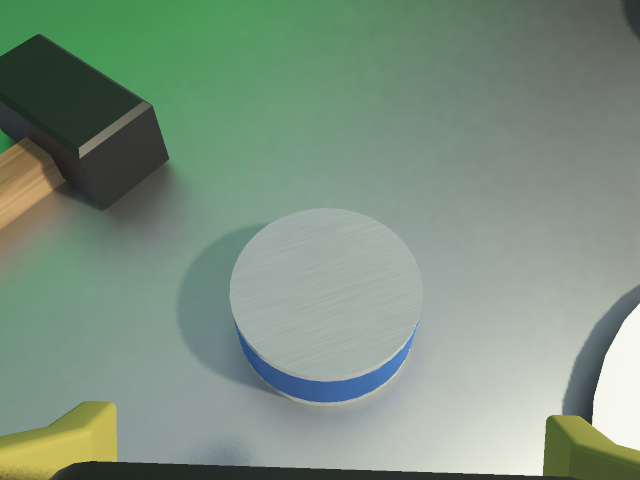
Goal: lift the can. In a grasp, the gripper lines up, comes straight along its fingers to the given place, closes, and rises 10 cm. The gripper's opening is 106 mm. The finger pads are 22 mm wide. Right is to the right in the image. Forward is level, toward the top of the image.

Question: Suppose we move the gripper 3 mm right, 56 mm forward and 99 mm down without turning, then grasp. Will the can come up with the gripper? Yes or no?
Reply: No

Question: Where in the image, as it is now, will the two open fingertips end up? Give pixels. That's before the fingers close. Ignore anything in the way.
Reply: (212, 377) and (454, 384)

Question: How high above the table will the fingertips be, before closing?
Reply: 13 mm
